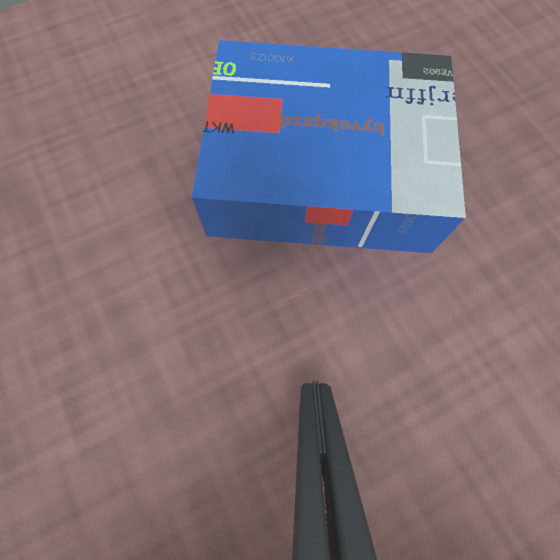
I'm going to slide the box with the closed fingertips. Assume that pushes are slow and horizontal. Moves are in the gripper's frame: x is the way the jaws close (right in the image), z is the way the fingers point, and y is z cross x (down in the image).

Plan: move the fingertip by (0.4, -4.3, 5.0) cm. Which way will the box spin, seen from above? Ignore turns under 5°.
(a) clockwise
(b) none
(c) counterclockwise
b

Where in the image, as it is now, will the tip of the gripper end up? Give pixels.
(325, 174)

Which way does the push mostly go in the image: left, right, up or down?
up

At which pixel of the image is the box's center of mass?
(326, 147)

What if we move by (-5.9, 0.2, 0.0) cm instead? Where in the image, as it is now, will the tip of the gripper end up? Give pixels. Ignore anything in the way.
(87, 394)
